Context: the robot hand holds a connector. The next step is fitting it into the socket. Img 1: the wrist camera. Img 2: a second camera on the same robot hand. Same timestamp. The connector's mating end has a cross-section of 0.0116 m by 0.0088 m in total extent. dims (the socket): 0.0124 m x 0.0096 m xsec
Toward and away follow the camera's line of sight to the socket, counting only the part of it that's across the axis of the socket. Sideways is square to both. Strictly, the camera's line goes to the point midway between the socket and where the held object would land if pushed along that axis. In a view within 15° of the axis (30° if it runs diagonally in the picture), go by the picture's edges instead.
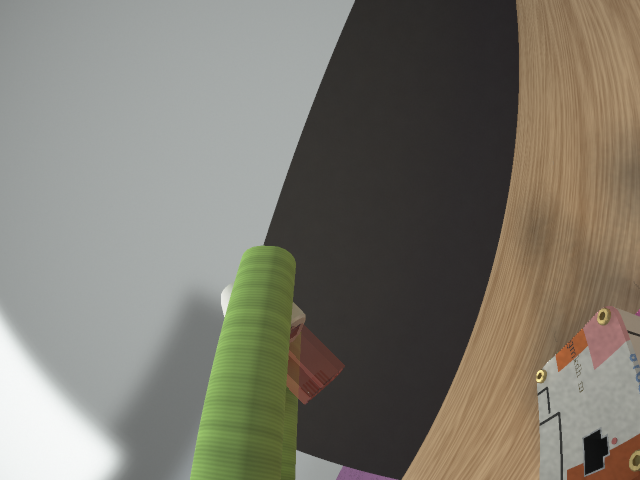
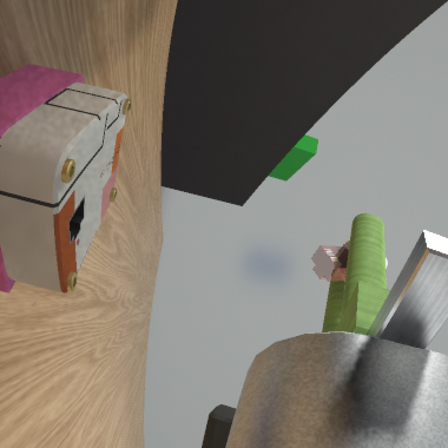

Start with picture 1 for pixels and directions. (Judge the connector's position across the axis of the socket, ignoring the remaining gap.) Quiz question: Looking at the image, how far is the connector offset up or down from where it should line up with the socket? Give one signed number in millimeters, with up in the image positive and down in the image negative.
+4.6 mm
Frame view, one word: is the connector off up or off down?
up
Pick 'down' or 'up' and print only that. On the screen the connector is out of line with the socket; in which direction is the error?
up
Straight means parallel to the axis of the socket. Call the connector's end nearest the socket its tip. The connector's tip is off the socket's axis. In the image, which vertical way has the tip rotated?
Down
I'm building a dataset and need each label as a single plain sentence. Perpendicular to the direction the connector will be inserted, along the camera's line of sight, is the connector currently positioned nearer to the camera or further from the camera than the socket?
It is positioned further from the camera.
